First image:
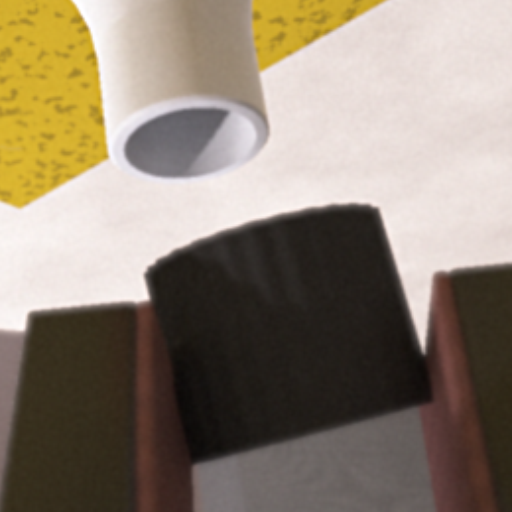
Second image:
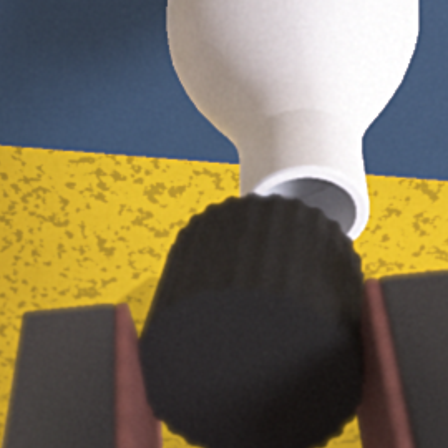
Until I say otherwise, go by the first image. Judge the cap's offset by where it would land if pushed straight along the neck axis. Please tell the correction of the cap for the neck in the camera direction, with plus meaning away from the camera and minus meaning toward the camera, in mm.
-1.0 mm
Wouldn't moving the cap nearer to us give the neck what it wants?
Yes
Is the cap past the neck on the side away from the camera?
Yes
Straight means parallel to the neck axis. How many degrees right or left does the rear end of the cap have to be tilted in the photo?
6° left.
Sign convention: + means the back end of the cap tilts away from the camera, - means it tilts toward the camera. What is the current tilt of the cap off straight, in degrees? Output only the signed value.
+14
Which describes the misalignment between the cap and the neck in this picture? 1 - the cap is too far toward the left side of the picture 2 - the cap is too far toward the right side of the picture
2
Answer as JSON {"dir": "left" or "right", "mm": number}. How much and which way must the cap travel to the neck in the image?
{"dir": "left", "mm": 4.7}
